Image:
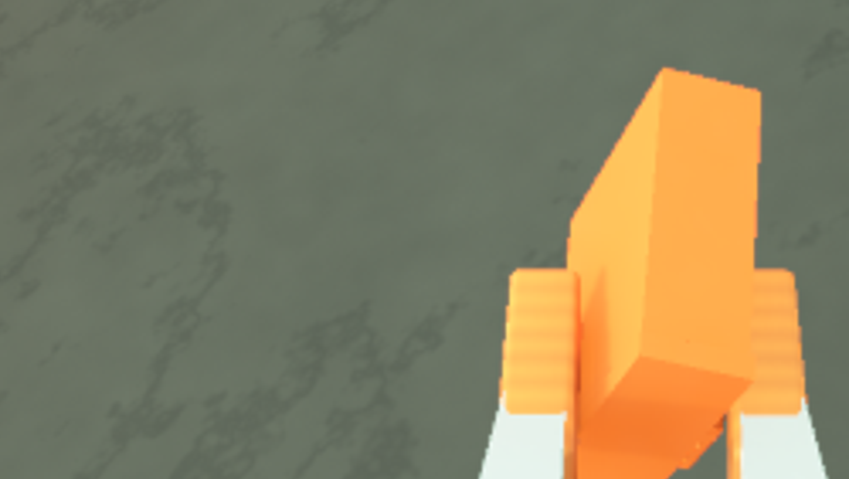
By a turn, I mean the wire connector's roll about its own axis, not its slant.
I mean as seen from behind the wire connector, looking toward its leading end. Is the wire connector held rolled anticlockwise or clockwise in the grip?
clockwise
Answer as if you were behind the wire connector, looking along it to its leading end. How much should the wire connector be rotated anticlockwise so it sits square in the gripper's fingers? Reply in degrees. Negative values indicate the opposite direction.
18
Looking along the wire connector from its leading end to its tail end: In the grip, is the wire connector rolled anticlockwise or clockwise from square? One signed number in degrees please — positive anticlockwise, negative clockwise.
18
